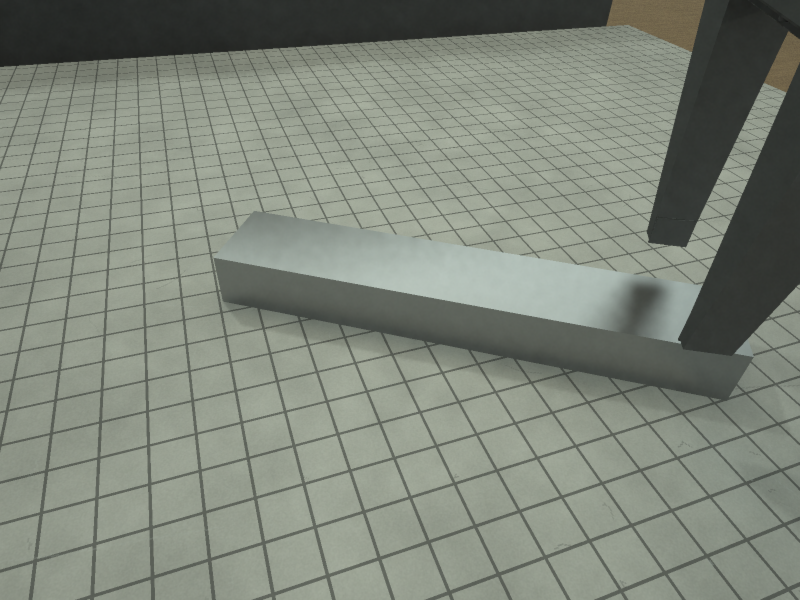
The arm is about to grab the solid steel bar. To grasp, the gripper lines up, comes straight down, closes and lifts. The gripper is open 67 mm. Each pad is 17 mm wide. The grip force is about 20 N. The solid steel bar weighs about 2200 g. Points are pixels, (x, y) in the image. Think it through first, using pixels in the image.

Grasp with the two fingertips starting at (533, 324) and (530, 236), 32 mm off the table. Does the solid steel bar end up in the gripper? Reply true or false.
Way in: clear.
Between the pads: nothing. They close 4 mm short of it.
Answer: false
